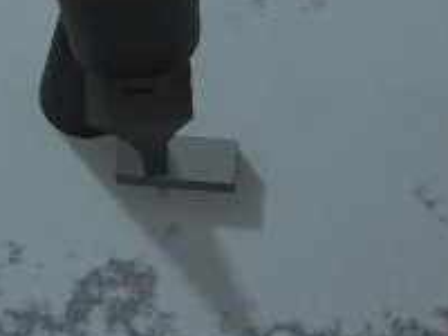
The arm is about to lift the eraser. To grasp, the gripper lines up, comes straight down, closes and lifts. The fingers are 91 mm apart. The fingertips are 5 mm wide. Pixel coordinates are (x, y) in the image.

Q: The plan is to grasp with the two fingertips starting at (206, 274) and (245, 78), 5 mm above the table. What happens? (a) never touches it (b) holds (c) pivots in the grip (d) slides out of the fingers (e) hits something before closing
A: b
